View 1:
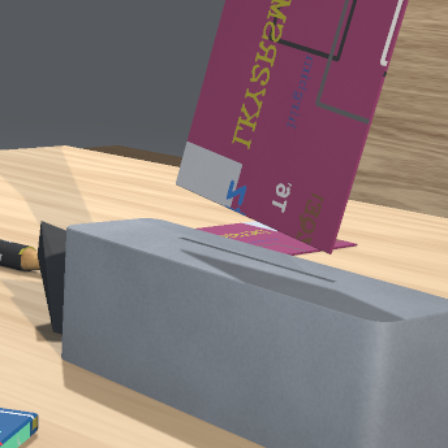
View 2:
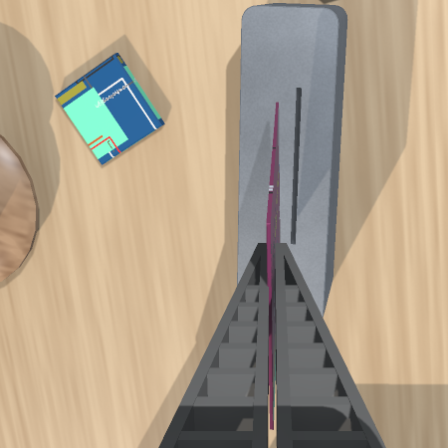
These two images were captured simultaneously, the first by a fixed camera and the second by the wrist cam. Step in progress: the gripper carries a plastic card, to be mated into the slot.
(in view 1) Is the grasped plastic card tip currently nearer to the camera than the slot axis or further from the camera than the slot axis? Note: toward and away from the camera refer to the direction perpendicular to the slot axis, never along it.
nearer

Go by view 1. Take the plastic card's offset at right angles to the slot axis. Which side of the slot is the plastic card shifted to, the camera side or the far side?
The camera side, 4.3 mm.

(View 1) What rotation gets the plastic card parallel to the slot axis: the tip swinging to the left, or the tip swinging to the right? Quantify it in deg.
12° right

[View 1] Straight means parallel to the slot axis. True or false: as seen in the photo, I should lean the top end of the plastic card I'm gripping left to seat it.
True

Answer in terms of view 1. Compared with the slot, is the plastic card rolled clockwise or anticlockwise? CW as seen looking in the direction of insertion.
anticlockwise

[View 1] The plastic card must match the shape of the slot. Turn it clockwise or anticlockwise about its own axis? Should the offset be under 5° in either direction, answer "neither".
neither
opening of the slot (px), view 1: (252, 258)
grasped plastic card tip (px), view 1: (249, 217)
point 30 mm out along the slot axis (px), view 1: (261, 136)
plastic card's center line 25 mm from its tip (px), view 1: (277, 116)
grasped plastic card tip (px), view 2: (278, 181)
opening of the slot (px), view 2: (295, 168)
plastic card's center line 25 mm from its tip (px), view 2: (276, 214)
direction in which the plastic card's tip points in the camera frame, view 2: [0.03, -0.40, 0.91]
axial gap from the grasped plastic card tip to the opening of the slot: 10.8 mm
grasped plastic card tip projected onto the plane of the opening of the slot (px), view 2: (283, 173)
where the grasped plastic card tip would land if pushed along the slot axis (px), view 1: (245, 261)
